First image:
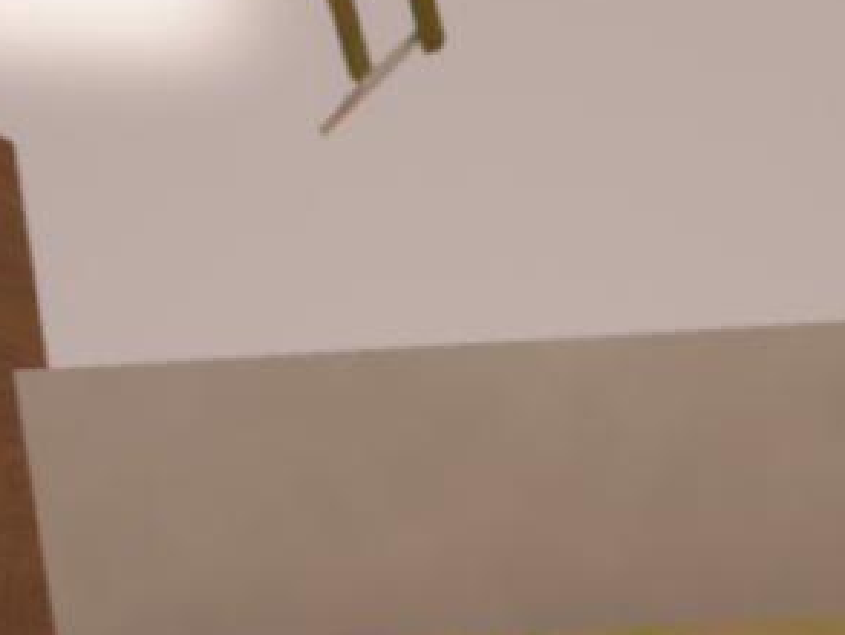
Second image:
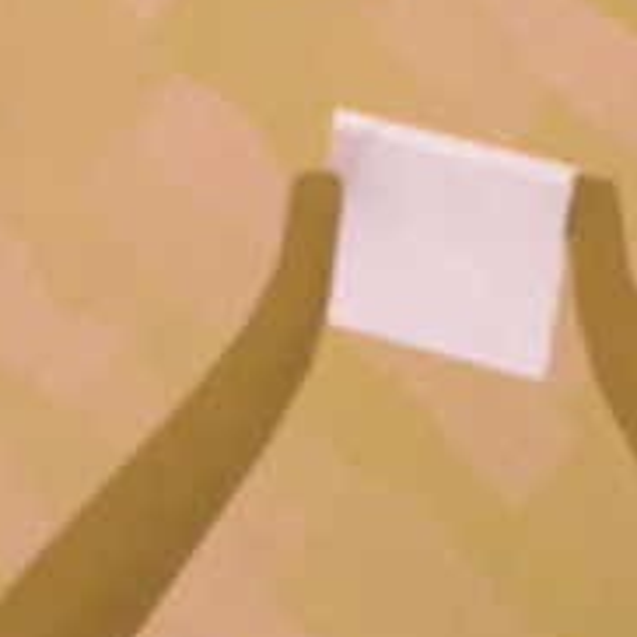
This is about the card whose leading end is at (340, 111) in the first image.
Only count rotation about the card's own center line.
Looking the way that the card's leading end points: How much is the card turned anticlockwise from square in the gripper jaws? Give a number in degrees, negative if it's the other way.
-15

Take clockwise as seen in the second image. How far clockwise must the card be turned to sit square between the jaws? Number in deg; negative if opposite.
-15

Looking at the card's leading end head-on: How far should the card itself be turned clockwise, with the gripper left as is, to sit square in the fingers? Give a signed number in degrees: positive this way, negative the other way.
+15

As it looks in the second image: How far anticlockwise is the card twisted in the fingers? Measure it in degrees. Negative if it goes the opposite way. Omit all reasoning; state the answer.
-15

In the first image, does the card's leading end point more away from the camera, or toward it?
toward
